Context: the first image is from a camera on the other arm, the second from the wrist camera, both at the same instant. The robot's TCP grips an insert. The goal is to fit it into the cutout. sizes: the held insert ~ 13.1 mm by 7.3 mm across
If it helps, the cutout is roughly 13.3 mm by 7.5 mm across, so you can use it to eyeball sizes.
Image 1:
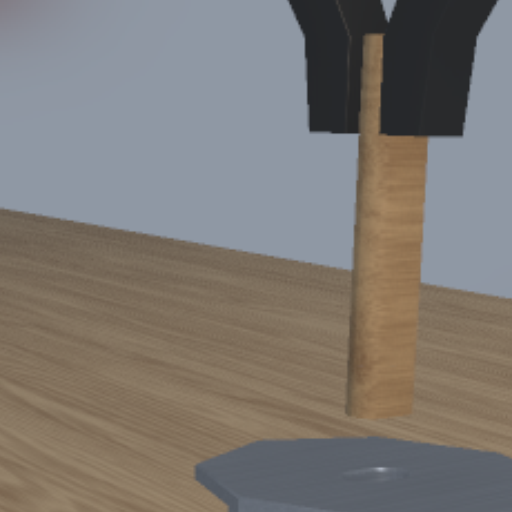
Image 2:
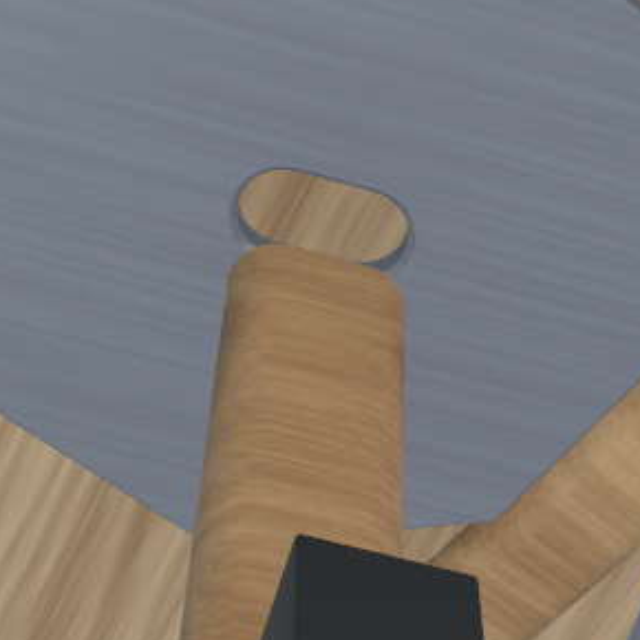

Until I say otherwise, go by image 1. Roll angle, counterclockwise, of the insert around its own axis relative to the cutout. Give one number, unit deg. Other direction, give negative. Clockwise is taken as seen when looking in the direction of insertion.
0

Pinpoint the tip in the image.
(379, 413)

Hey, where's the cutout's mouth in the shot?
(375, 474)

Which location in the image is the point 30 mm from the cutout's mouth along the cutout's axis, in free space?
(383, 299)

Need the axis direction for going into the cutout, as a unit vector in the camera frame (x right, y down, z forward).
[-0.02, 0.99, 0.14]

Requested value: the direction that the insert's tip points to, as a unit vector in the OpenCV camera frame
[-0.03, 0.99, 0.15]

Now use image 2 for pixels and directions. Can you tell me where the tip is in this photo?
(316, 298)

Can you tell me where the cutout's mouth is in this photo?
(322, 227)

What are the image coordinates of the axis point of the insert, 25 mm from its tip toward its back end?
(301, 495)

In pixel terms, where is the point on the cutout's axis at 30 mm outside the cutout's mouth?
(306, 449)

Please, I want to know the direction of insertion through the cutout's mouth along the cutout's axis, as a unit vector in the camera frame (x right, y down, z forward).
[-0.02, -0.60, 0.80]

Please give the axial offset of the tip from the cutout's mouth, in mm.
10.7 mm

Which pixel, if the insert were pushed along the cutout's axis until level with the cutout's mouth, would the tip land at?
(321, 226)

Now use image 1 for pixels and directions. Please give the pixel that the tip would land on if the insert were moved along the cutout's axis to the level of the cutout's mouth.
(376, 474)
